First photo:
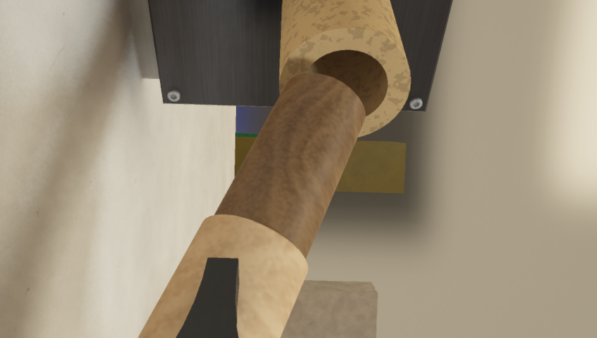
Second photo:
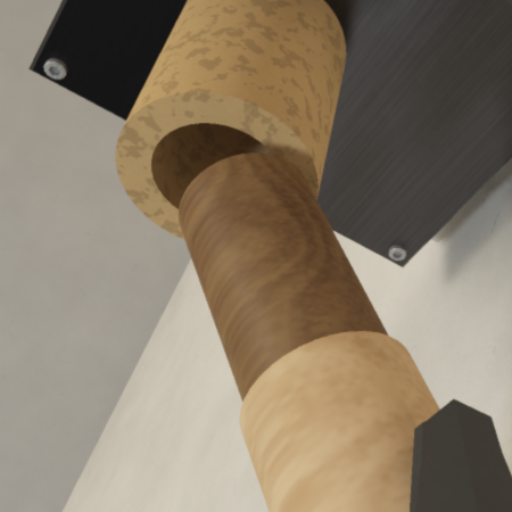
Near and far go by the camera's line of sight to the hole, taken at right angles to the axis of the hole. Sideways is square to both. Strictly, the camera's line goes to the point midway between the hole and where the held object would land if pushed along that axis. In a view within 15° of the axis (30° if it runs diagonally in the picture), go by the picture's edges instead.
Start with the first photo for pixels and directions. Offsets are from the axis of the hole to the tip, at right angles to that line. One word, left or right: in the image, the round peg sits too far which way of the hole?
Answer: left
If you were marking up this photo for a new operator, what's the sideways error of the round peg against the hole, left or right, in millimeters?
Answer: Left, 6 mm
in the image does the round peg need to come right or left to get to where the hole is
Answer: right
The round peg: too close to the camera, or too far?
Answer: Too far
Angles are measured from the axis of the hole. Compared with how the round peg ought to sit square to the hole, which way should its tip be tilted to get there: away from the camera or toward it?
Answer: Away from the camera
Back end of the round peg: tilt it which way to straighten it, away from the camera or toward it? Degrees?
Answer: Toward the camera, 11°
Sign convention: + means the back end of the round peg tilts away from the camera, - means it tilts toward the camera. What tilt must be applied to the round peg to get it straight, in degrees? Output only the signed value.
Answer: -11
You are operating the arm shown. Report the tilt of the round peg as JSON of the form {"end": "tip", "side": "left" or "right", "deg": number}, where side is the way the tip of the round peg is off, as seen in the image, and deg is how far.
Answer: {"end": "tip", "side": "right", "deg": 23}
